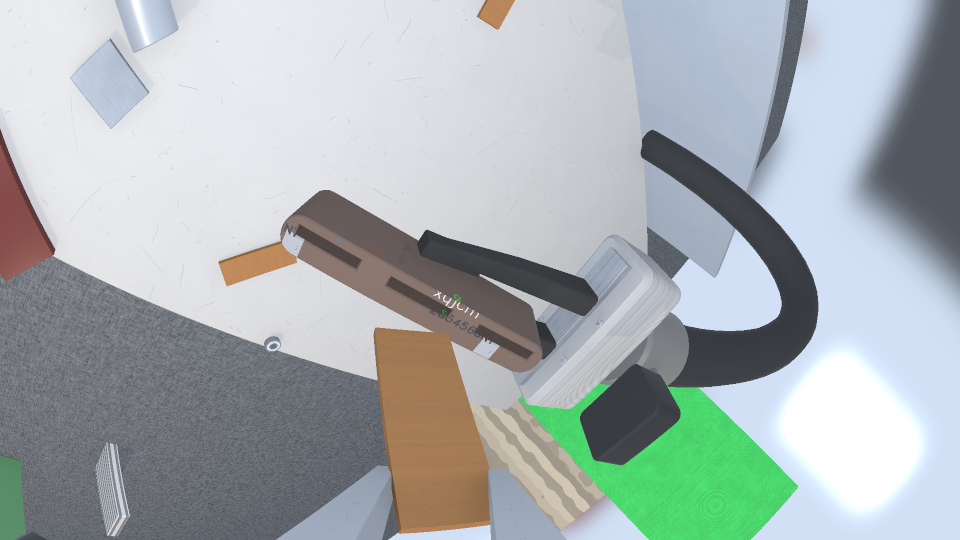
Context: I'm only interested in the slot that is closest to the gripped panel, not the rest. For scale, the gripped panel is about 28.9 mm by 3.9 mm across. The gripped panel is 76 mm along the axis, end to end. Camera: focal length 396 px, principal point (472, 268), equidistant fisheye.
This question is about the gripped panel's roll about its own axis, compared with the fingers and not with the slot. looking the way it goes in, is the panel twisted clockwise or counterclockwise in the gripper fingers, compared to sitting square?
clockwise
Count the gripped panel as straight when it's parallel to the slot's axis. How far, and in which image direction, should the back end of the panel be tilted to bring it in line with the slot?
15° to the left
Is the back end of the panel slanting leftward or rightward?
It slants rightward.
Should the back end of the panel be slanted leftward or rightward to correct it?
It should be slanted leftward.
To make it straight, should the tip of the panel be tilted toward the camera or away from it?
The tip should be tilted 4° away from the camera.
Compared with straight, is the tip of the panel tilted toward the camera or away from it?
The tip is tilted 4° toward the camera.
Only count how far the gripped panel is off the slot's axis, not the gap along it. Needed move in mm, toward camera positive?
2.1 mm
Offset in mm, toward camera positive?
-2.1 mm
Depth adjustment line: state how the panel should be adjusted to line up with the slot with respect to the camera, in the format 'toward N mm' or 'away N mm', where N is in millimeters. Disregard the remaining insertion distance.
toward 2.1 mm
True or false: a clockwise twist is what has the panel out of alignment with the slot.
False
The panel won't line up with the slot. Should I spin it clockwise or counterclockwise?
Spin it 16° clockwise.
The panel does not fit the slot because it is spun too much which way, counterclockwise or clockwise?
counterclockwise
